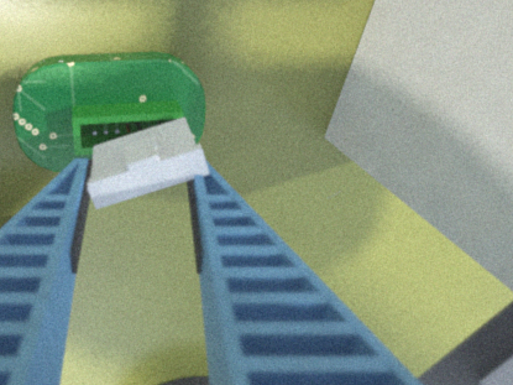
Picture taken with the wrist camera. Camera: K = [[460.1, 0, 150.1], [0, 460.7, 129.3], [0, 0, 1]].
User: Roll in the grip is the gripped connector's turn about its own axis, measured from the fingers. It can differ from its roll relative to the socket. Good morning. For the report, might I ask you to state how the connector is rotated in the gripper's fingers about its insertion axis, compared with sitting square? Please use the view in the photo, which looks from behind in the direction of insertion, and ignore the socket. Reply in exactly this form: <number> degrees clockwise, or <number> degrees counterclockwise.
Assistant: 17.4 degrees counterclockwise

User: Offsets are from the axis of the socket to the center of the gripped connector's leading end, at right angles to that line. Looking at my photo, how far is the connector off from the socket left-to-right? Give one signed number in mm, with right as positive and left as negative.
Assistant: +2.3 mm

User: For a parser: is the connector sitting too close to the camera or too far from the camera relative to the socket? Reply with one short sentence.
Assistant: It is too far from the camera.

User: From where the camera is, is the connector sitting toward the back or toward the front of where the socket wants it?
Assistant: back

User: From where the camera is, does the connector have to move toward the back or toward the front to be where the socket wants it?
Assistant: front

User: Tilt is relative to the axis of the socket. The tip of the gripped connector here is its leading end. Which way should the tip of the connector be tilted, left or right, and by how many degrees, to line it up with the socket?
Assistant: Left, 3.5 degrees

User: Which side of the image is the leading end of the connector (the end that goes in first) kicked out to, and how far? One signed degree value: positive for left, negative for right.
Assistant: -3.5°

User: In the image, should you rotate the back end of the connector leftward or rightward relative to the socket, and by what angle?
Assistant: Rightward, 3.5°

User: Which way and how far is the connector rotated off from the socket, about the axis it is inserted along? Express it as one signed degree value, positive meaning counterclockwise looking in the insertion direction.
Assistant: +16.8°
